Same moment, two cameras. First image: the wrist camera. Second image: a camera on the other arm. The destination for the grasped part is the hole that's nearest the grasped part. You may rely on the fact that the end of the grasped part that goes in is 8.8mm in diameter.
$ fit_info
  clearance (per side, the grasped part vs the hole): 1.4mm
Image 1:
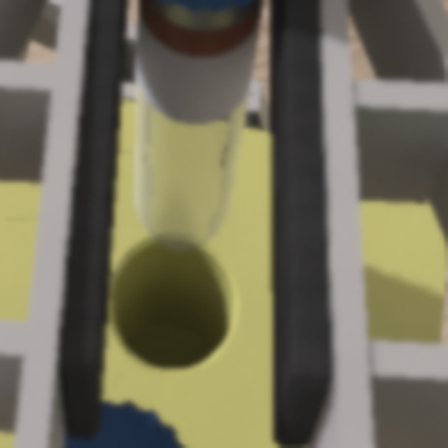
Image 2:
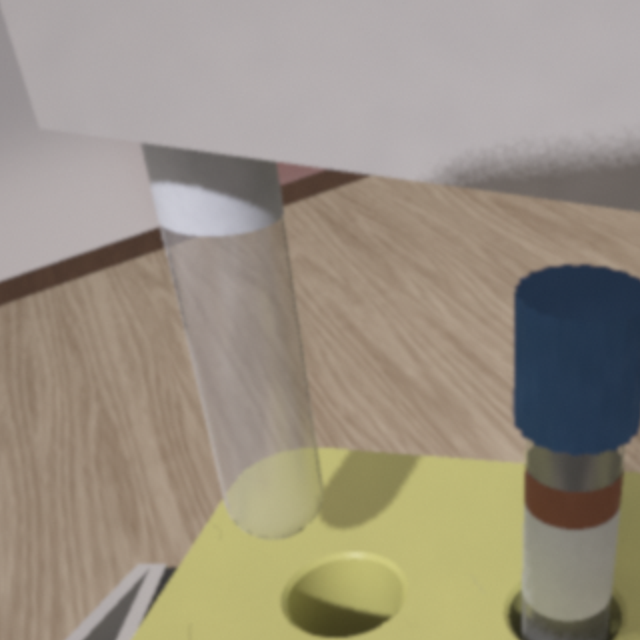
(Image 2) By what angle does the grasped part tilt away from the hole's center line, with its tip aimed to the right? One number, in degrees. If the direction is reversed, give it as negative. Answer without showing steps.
0
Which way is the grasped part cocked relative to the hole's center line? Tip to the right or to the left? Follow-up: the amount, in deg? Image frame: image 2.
0°
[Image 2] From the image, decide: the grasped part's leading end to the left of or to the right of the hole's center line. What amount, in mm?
5.0 mm left
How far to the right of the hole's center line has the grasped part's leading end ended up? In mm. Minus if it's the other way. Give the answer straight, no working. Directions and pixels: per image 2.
-5.0
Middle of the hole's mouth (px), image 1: (173, 301)
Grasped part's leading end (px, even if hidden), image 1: (181, 212)
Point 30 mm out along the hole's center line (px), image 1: (183, 181)
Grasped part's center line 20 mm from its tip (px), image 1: (189, 124)
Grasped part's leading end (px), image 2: (281, 528)
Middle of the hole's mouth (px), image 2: (345, 592)
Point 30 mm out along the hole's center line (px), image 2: (307, 324)
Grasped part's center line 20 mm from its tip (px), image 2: (245, 340)
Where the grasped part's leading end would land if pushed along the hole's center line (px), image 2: (293, 592)
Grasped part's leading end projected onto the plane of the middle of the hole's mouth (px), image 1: (178, 244)
